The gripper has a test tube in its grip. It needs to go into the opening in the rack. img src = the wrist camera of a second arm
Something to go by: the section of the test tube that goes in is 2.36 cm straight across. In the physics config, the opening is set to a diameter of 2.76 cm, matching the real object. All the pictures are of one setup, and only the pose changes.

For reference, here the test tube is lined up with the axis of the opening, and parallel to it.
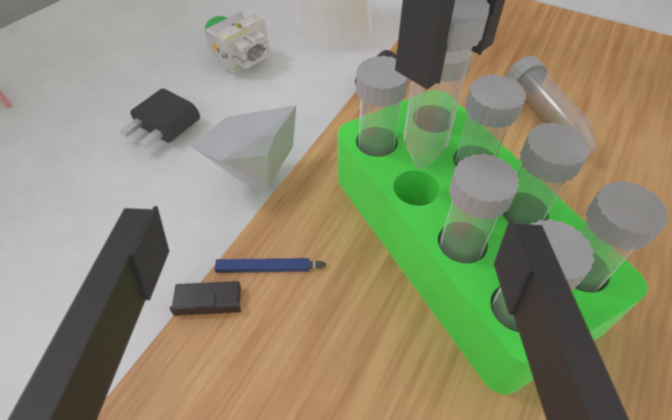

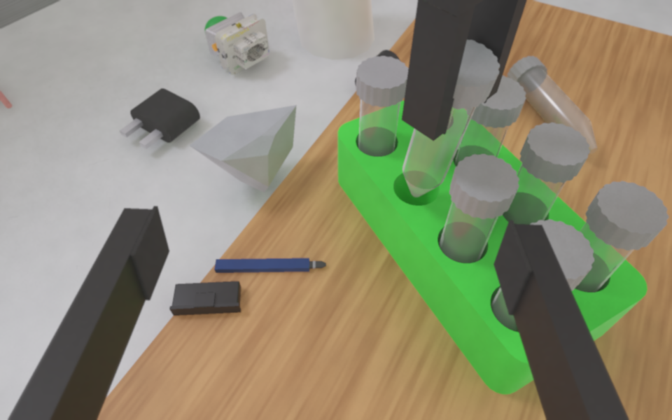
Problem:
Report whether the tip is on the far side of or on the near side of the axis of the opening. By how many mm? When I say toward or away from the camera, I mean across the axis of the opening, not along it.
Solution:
Near side, 7.3 mm

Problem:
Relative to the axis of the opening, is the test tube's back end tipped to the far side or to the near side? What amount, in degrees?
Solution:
Near side, 4°
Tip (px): (416, 192)
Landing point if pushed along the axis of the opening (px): (415, 197)

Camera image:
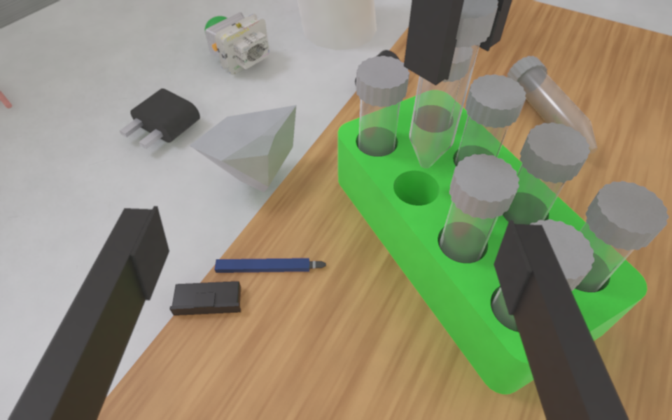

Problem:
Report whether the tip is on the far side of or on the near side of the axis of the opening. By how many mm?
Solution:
Far side, 1.6 mm

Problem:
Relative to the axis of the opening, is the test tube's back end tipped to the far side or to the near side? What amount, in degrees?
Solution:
Far side, 1°
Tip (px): (425, 164)
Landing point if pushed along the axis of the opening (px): (420, 186)

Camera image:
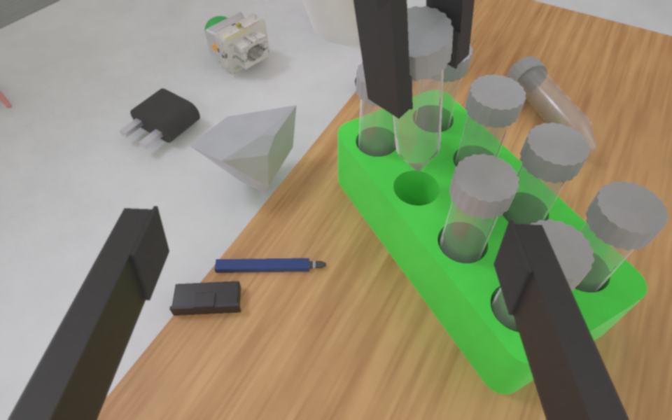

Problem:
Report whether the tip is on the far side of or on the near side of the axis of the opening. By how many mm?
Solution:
Far side, 1.8 mm

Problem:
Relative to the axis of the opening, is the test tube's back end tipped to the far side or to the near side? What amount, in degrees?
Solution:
Near side, 10°
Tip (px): (418, 166)
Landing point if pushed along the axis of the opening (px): (414, 185)

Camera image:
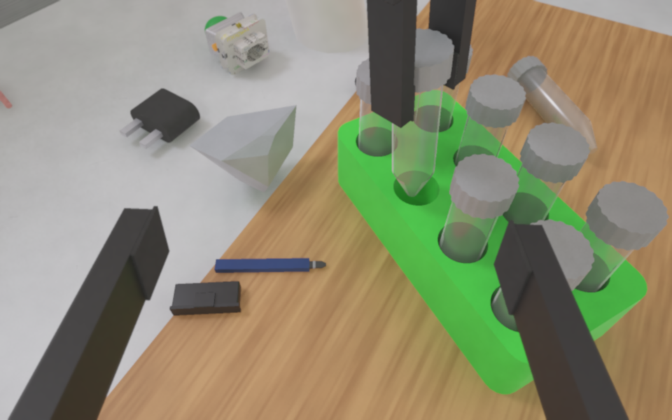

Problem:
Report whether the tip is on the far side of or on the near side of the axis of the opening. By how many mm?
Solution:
Near side, 5.4 mm

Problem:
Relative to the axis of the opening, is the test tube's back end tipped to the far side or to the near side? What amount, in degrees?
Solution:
0°
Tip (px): (411, 192)
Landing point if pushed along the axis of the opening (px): (411, 193)
